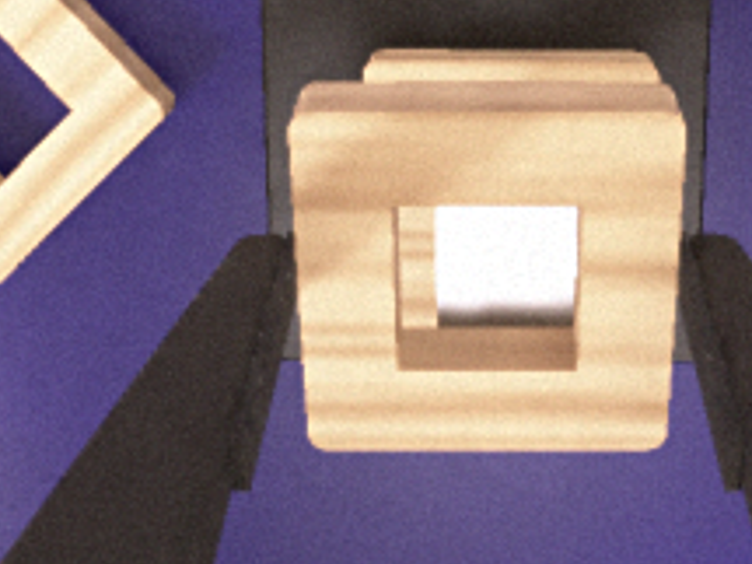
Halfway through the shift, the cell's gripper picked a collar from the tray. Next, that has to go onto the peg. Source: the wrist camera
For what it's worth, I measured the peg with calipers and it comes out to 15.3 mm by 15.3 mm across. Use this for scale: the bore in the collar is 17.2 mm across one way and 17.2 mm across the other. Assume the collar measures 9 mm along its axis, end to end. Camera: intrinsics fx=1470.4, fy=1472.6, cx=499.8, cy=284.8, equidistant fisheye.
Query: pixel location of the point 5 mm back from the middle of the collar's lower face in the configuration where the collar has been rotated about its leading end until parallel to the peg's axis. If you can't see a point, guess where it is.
(487, 265)
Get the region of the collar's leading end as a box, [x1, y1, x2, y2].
[299, 81, 675, 404]
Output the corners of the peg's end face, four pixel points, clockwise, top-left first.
(437, 208), (590, 209), (586, 353), (438, 352)
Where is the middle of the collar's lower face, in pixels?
(487, 250)
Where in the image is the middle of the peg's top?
(513, 281)
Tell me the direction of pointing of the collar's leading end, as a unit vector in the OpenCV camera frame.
[-0.01, -0.45, 0.89]
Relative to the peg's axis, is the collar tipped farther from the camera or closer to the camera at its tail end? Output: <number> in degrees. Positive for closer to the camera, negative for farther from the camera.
-9
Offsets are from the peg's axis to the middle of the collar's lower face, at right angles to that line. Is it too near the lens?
Yes
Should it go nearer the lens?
No
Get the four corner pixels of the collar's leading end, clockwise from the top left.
(299, 81), (675, 81), (656, 403), (318, 404)
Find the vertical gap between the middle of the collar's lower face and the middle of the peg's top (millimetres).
4.1
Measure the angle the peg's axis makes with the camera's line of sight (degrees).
18
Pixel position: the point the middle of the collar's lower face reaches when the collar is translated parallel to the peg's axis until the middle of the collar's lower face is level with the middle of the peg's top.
(487, 238)
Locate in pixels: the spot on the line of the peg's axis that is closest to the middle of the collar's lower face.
(513, 294)
